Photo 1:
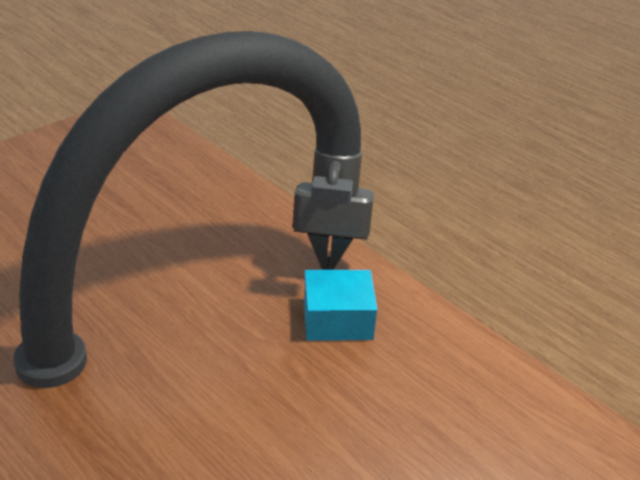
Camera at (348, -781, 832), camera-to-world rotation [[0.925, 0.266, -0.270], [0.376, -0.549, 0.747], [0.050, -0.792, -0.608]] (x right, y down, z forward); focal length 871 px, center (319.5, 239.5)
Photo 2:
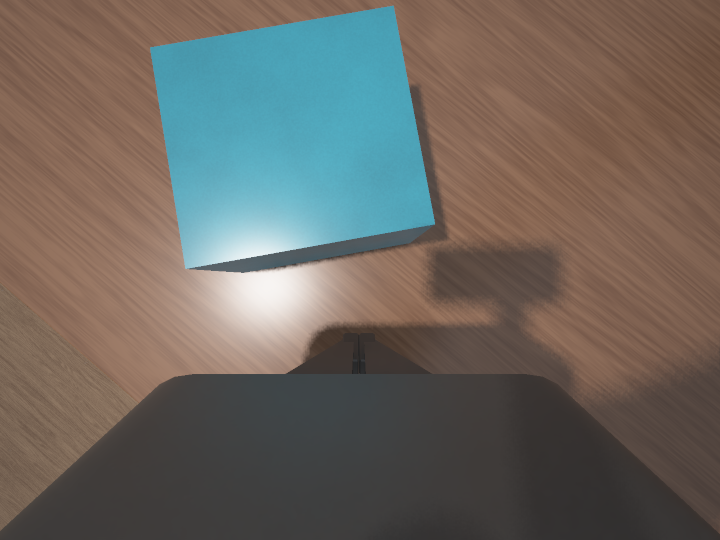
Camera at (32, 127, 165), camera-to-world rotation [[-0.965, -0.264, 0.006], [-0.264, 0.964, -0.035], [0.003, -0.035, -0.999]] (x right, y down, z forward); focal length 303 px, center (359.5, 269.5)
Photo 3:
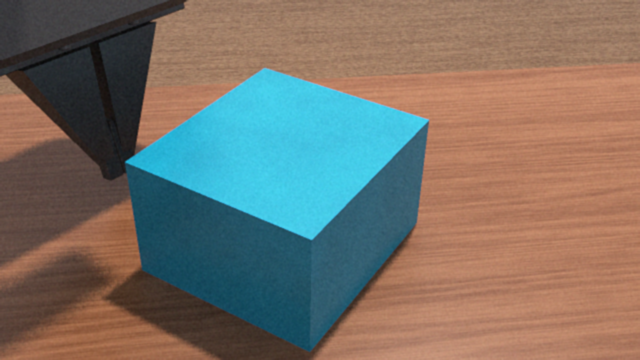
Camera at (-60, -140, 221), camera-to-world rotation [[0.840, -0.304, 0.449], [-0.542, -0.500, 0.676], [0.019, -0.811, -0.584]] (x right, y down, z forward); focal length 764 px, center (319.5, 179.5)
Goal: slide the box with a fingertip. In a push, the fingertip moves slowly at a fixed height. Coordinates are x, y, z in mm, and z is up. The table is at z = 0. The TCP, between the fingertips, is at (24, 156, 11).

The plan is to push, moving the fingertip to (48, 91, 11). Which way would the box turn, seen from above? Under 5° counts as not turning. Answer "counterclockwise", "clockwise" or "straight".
counterclockwise

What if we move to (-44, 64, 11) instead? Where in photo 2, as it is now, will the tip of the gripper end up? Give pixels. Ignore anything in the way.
(533, 202)

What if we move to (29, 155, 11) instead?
(349, 335)

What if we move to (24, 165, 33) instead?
(353, 370)
